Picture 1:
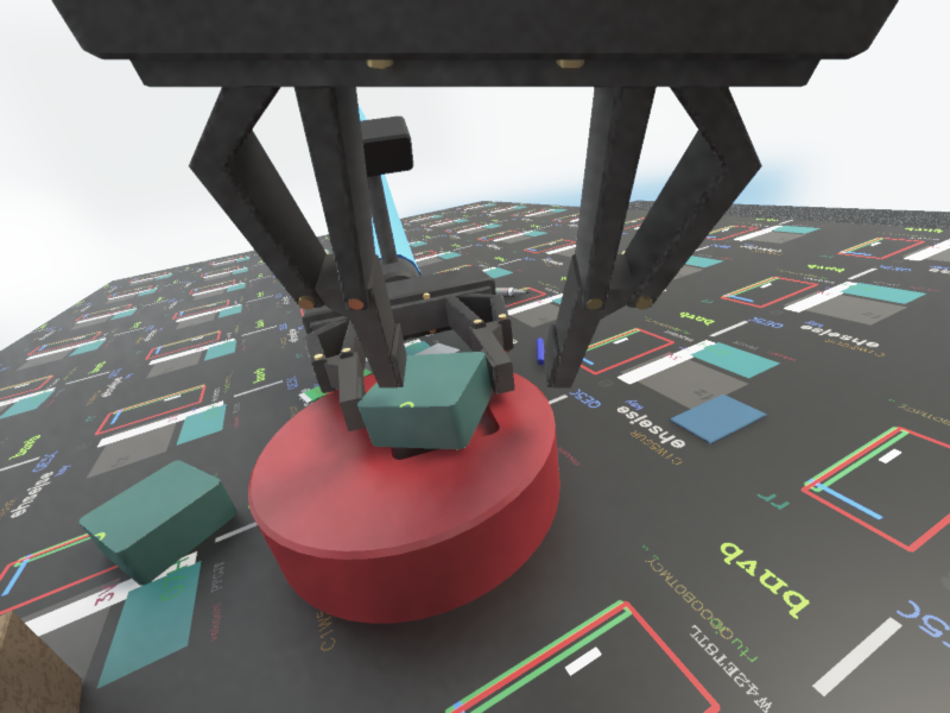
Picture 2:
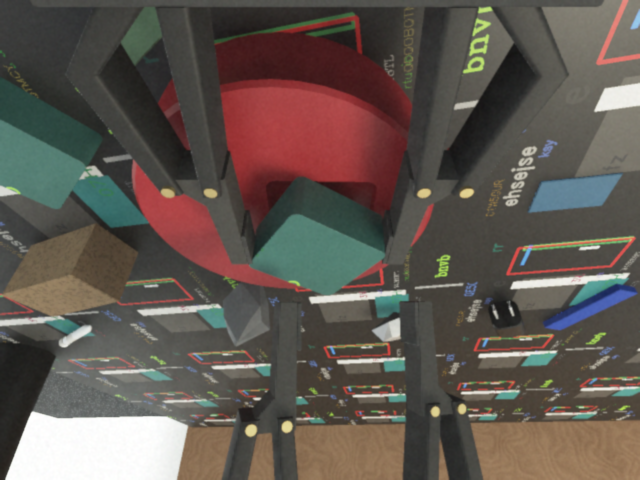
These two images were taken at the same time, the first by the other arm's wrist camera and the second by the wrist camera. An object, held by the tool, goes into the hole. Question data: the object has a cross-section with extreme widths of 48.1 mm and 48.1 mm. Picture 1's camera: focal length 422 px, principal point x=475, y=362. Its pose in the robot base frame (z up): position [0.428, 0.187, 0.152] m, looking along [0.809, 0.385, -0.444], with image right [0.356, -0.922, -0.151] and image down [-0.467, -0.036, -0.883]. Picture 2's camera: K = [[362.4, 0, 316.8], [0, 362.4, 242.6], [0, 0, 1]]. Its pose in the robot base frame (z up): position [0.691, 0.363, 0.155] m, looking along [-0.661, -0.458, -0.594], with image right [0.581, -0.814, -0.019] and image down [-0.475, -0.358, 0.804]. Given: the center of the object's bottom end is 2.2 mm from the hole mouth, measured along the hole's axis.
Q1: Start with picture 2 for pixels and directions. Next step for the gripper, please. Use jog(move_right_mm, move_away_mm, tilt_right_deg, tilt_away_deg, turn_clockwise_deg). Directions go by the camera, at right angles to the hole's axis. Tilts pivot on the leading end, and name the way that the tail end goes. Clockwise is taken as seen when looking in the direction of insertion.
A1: jog(1.7, -2.1, 3, 1, -32)

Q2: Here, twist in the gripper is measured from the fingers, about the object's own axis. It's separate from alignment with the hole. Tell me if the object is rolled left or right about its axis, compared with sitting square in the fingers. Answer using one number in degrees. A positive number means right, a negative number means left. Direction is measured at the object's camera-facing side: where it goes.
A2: 32

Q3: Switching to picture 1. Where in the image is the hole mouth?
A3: x=439, y=417

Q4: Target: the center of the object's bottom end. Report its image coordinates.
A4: x=435, y=416

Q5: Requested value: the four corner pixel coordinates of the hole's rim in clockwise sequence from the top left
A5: x=385, y=405, x=475, y=382, x=502, y=431, x=392, y=462

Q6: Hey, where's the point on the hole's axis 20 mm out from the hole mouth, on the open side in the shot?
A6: x=431, y=382

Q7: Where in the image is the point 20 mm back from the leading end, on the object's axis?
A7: x=425, y=381

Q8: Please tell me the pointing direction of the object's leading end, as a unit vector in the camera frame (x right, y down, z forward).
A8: [0.20, 0.88, 0.44]

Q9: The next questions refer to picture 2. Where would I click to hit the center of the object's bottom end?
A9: x=317, y=224

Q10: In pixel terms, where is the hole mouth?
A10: x=320, y=218

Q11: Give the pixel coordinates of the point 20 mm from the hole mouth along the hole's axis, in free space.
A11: x=320, y=251

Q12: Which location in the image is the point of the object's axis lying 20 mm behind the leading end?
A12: x=314, y=256

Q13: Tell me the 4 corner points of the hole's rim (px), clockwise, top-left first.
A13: x=264, y=180, x=378, y=182, x=366, y=248, x=275, y=247

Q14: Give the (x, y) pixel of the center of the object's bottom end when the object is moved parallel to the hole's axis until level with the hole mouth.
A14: x=317, y=220

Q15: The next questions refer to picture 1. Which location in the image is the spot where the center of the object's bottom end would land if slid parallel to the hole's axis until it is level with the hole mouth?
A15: x=436, y=420

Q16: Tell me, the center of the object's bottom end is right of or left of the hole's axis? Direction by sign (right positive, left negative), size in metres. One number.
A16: -0.0016

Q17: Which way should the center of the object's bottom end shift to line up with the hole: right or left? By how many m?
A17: Right, 0.0016 m
